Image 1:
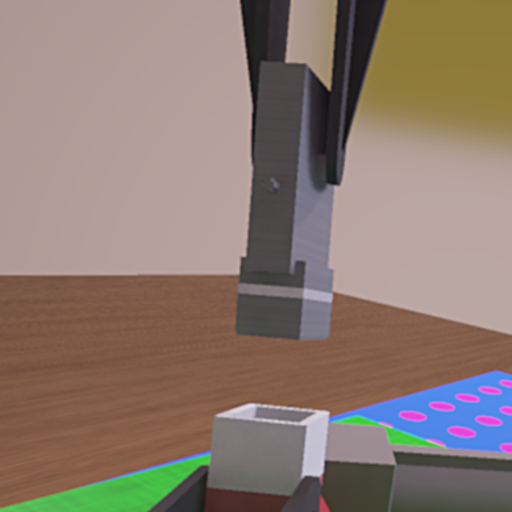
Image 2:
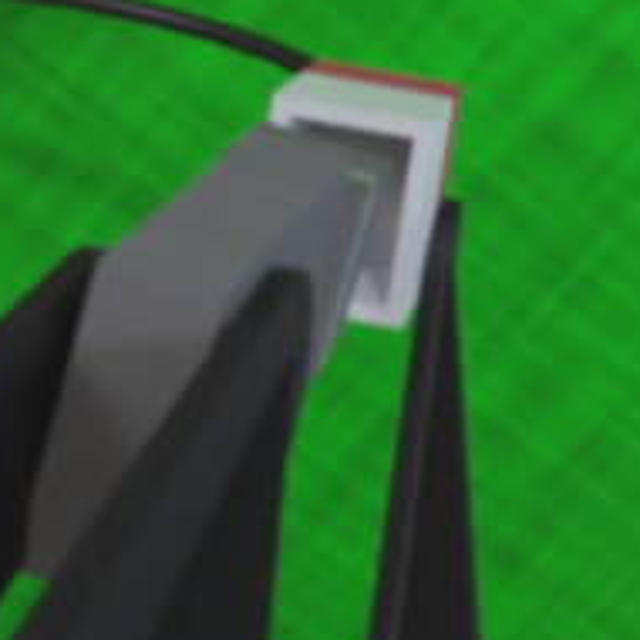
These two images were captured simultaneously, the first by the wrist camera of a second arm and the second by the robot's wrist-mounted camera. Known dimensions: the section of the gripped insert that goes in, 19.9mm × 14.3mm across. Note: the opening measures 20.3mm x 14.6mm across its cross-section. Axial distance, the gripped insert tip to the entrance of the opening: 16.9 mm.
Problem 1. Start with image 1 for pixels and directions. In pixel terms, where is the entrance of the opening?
(276, 413)
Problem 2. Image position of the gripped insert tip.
(284, 337)
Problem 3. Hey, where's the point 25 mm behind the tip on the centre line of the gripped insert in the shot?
(293, 225)
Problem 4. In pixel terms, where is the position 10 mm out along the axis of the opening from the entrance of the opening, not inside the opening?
(280, 368)
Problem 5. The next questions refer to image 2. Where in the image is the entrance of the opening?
(338, 212)
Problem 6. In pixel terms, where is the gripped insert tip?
(304, 225)
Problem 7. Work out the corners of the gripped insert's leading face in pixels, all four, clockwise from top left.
(267, 122), (390, 161), (341, 328), (219, 289)
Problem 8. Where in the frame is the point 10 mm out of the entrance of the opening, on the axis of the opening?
(319, 235)
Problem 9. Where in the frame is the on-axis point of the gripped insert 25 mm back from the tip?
(237, 301)
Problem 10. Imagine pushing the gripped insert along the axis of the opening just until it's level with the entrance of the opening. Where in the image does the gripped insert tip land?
(336, 187)
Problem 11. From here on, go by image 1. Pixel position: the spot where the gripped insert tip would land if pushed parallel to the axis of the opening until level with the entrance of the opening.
(276, 412)
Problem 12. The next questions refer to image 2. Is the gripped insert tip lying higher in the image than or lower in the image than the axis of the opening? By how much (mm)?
3 mm higher
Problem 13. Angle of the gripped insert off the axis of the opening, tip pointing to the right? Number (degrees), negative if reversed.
1
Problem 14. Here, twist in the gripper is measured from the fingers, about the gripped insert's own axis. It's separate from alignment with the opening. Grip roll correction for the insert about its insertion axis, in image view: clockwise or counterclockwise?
counterclockwise
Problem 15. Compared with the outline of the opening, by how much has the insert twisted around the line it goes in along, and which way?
Clockwise, 7°.
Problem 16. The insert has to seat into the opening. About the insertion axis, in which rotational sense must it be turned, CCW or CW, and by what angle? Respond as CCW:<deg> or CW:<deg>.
CCW:7
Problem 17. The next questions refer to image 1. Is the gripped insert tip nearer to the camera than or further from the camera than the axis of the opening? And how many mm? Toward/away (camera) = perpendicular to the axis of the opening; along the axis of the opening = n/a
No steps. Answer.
3 mm further
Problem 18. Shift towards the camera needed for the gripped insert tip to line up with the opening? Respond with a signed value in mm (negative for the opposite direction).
3
